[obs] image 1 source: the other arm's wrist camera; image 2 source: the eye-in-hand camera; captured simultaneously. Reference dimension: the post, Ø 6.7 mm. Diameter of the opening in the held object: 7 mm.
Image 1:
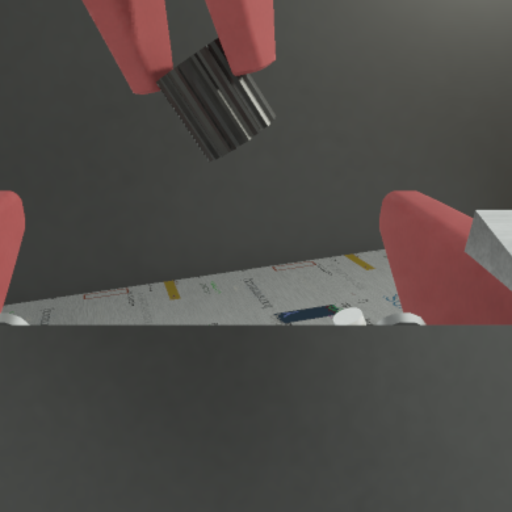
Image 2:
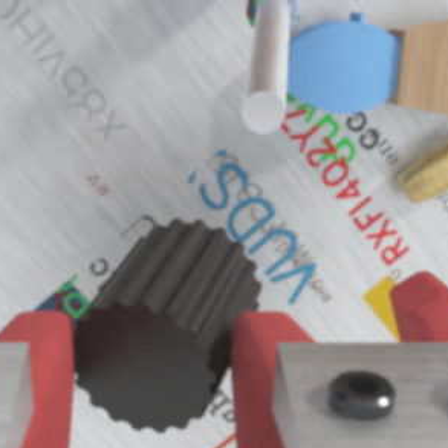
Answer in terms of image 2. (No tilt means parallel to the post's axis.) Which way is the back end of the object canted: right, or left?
It's canted left.

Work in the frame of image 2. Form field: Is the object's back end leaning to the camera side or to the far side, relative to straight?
The back end leans 2.4° to the far side.

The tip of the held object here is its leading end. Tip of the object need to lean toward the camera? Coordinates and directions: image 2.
No

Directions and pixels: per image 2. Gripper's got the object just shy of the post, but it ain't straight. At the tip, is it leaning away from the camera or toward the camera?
Toward

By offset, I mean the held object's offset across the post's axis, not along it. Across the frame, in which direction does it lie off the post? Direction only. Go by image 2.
left

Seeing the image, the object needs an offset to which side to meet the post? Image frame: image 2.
The right

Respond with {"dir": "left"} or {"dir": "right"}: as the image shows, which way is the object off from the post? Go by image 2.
{"dir": "left"}

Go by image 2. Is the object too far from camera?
Yes

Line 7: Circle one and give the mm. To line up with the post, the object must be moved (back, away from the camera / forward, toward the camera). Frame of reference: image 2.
Forward, toward the camera, 4.3 mm

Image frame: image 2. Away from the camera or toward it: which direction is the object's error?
Away from the camera.
